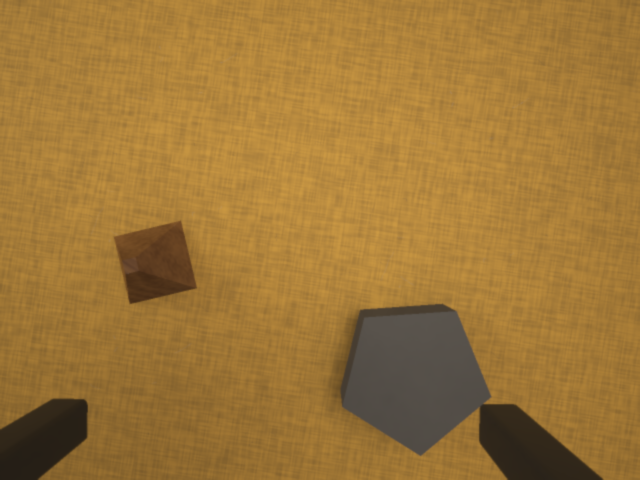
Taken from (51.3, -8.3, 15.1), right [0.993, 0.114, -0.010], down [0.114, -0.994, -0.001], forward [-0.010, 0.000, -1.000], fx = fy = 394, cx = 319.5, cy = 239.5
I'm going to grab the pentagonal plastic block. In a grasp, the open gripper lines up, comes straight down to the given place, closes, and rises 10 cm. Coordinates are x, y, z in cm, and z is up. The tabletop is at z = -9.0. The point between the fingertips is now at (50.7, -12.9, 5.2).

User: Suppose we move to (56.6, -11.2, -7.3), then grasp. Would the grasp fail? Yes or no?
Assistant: Yes

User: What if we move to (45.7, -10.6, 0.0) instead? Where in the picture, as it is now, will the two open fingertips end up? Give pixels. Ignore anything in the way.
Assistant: (46, 283) and (301, 286)

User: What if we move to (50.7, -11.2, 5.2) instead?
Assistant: (96, 351) and (486, 356)
